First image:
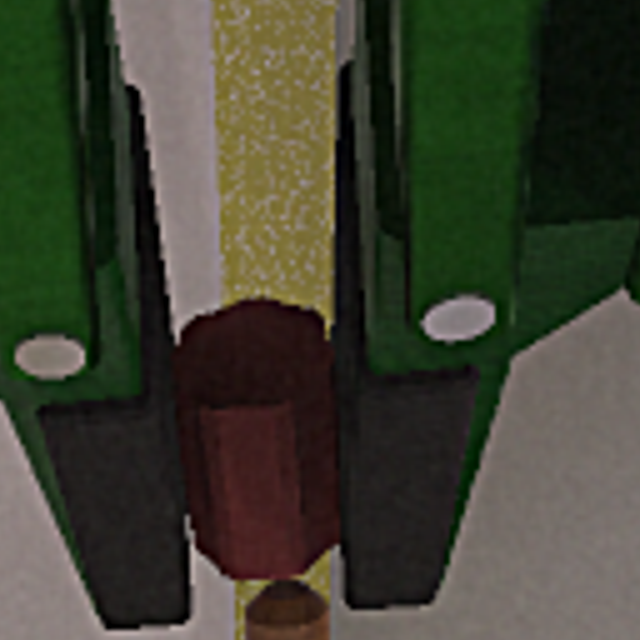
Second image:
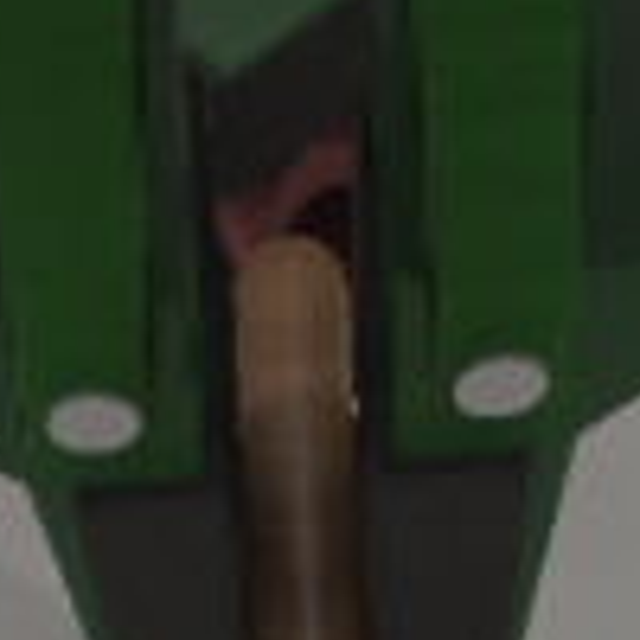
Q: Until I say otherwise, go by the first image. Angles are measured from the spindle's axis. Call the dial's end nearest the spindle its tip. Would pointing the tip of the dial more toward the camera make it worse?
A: No
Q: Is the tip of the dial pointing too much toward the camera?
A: No
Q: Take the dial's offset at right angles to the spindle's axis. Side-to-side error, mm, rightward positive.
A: -1 mm
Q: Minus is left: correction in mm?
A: 1 mm
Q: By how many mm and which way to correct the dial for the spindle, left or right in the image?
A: 1 mm right
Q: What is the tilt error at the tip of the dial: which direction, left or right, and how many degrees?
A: Right, 3°
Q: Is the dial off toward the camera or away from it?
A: away
